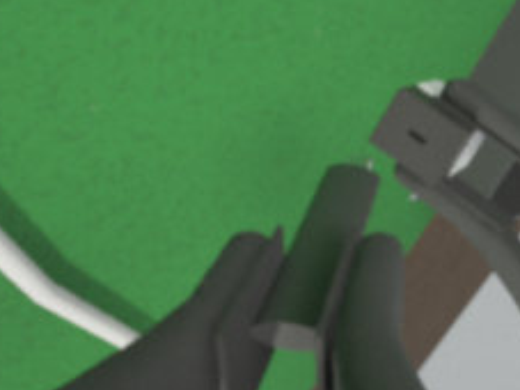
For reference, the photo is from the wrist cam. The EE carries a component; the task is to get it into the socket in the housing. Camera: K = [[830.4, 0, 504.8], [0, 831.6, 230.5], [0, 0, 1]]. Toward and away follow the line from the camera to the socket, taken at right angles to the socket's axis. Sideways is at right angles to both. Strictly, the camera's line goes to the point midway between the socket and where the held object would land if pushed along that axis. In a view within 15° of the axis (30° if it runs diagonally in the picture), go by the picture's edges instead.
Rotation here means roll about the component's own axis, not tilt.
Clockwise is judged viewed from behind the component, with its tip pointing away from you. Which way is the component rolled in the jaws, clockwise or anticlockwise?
clockwise

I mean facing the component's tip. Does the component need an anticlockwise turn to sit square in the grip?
no

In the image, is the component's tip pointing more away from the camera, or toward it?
away
